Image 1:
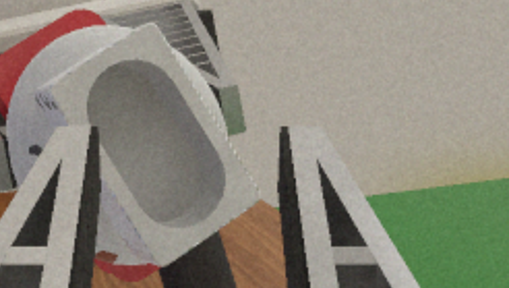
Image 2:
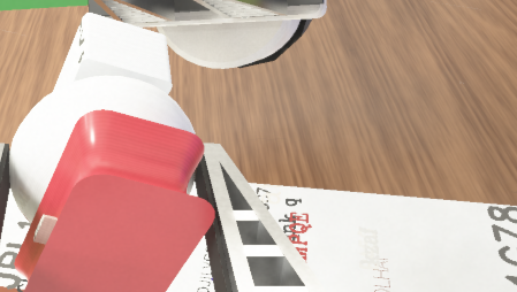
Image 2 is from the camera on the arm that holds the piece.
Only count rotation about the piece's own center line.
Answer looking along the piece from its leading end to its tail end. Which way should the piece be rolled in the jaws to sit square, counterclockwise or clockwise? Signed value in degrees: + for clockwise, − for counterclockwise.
+20

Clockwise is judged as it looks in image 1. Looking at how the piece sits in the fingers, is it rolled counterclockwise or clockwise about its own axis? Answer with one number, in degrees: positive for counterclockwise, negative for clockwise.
+20

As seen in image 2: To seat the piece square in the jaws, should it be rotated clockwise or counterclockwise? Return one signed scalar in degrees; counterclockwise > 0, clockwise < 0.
+20
